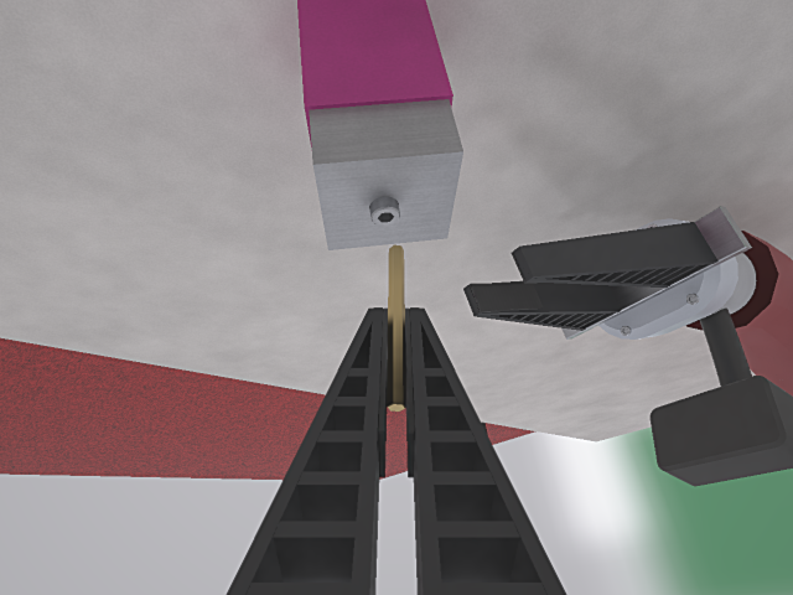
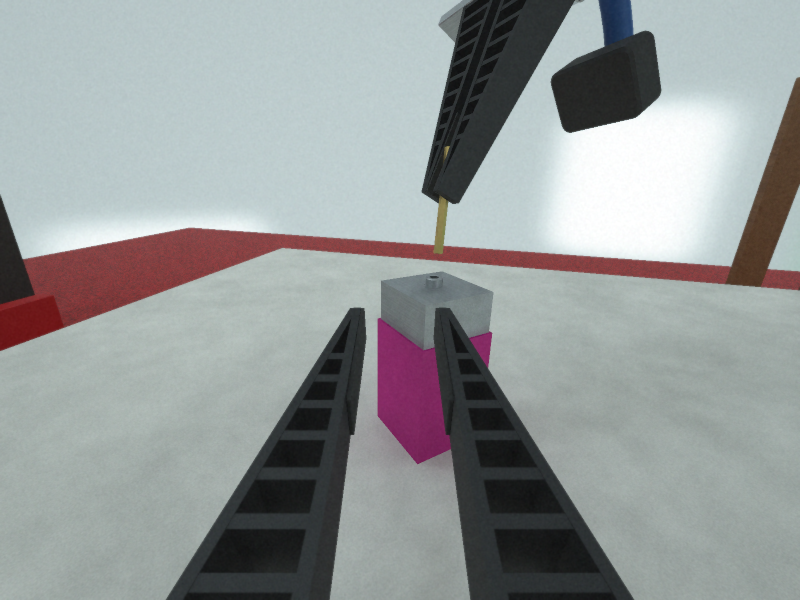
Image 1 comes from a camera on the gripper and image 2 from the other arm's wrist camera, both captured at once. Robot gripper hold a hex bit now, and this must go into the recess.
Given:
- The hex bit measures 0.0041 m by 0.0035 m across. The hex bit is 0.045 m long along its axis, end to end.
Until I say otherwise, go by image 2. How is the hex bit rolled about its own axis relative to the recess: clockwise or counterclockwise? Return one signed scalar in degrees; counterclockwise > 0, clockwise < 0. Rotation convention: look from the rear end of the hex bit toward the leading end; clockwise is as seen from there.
-11
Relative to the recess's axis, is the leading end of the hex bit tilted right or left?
Left
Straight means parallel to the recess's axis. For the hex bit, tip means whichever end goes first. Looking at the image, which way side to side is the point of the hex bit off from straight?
Left
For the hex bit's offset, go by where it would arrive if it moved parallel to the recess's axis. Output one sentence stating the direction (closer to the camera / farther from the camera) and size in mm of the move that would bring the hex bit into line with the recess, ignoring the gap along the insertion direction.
Move it 1 mm farther from the camera.
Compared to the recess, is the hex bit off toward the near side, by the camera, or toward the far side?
Toward the near side, 1 mm.
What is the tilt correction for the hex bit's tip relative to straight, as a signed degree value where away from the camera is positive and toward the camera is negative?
+12°
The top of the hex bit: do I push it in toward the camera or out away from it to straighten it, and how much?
In toward the camera, 12 degrees
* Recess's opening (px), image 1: [385, 217]
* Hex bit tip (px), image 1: [396, 249]
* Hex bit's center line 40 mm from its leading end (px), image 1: [396, 386]
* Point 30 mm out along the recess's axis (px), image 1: [401, 315]
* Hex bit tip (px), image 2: [438, 253]
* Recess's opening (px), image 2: [434, 277]
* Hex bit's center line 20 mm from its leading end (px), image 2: [443, 207]
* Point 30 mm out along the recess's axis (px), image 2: [437, 209]
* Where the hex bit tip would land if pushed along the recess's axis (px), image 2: [436, 277]
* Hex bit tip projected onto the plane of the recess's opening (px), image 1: [390, 216]
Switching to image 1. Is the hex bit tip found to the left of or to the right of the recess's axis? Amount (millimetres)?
Right, 1 mm
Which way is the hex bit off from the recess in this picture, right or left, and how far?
Right, 1 mm
